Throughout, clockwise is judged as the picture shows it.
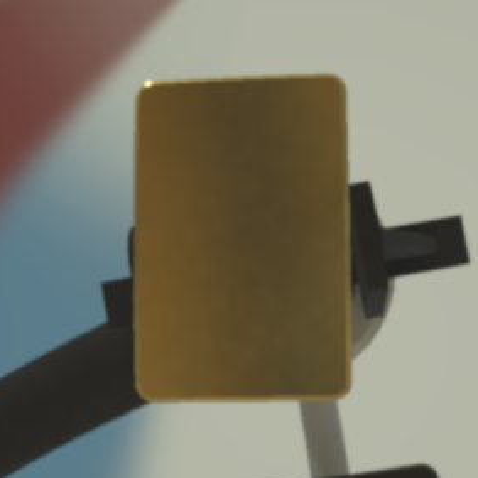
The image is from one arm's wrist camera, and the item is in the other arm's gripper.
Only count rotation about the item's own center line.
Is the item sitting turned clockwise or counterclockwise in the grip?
clockwise
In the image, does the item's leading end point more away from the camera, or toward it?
toward
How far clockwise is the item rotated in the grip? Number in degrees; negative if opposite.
+9
